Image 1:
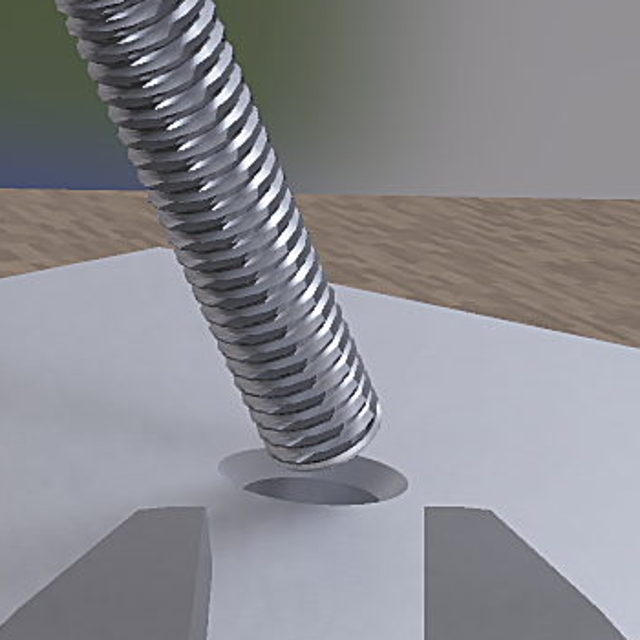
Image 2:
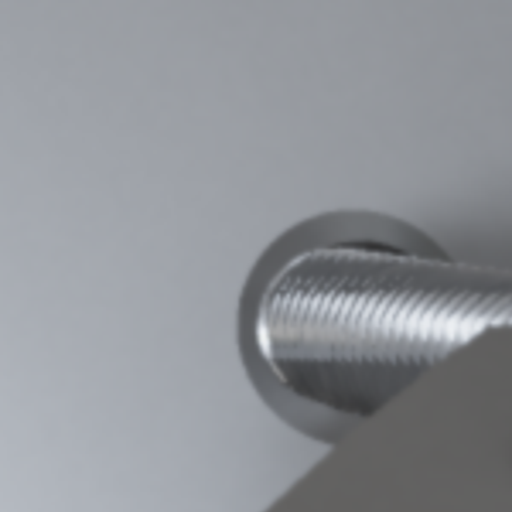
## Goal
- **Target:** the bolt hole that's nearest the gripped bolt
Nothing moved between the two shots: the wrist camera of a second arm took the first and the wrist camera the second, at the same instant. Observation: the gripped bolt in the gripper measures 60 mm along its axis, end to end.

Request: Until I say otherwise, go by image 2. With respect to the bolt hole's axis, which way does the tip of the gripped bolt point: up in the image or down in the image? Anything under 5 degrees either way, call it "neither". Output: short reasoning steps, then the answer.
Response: Tip at (332, 324)
10 mm back along its center line: (388, 337)
If it were straight, that would be at (288, 332)
The difference has a component of 6.8 px down in the image
At about 17.03 px/mm, that's 6.8 / 17.03 = 0.4 mm
Its tail end leans asin(0.4 / 10) = 2° that way, so its tip points up in the image
Answer: neither
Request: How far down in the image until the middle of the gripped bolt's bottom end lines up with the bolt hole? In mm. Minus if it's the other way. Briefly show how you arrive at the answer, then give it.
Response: Tip at (332, 324), bolt hole at (355, 329)
Gap along the axis ≈ 3.5 mm
Pushed straight in, it lands at (346, 322)
Its miss has a component of 7.3 px up in the image
Scale that way ≈ 15.49 px/mm
Offset = 7.3 / 15.49 = 0.5 mm
Answer: 0.5
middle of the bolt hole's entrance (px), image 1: (313, 475)
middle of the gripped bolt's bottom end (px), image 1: (326, 433)
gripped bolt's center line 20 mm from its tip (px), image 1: (236, 231)
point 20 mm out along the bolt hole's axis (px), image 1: (335, 227)
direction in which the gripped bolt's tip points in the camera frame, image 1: [0.30, 0.68, 0.67]
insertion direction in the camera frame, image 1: [-0.11, 0.93, 0.35]
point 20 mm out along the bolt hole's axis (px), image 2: (267, 346)
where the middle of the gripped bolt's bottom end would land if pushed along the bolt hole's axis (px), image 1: (322, 475)
